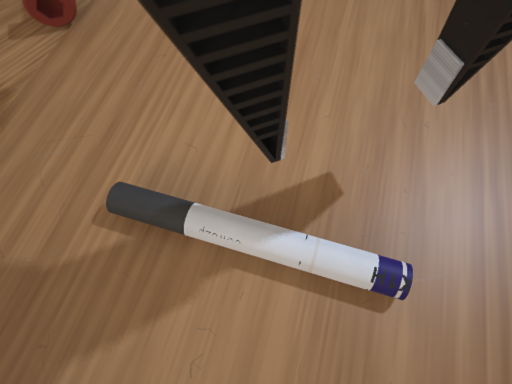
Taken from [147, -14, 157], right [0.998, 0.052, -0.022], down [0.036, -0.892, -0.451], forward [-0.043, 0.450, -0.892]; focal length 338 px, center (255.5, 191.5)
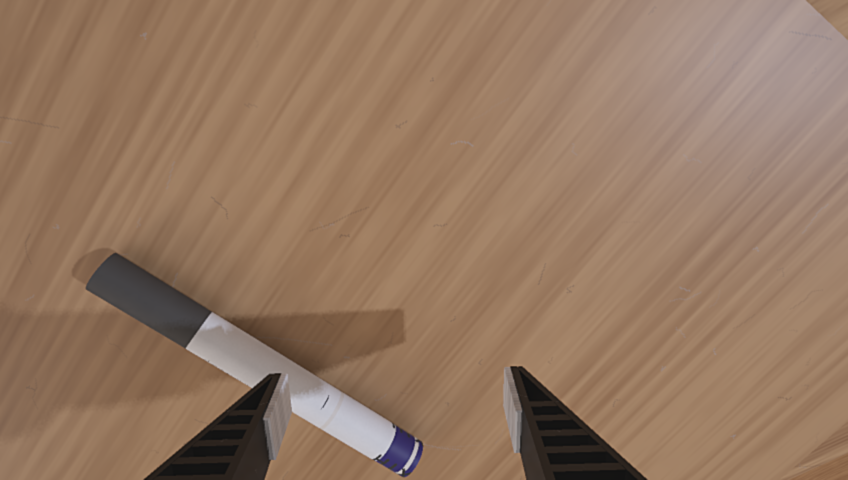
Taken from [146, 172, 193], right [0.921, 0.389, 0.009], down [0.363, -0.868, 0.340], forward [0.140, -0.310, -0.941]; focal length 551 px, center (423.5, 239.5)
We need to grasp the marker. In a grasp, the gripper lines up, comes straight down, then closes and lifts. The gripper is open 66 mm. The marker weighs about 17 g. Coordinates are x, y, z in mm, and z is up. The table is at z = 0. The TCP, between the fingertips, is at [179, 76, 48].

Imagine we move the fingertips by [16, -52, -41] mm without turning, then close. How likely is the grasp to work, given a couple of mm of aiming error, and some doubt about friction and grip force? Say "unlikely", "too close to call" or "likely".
too close to call
